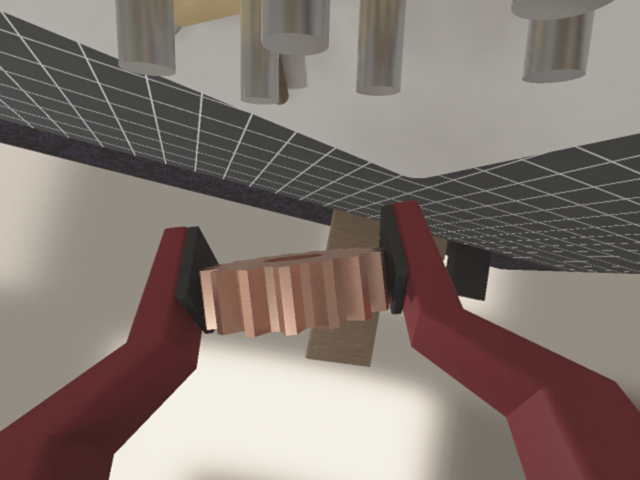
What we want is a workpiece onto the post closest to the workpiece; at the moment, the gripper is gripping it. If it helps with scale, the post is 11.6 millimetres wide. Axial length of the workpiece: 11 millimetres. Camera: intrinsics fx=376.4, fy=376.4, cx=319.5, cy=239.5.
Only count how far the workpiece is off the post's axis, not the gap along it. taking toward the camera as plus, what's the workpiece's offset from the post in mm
-4 mm
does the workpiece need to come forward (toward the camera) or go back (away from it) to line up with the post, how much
forward, 4 mm
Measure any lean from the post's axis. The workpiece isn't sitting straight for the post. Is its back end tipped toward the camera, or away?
Toward
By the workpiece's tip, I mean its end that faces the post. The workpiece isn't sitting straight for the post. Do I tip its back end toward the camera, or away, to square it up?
Away
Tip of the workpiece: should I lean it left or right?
Right.
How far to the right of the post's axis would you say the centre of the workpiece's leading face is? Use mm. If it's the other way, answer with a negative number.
+1
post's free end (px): [295, 45]
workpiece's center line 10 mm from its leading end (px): [299, 307]
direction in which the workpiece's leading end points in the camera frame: [-0.11, -0.99, -0.03]
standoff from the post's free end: 38 mm
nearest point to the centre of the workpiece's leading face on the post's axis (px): [291, 262]
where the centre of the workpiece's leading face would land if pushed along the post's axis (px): [298, 52]
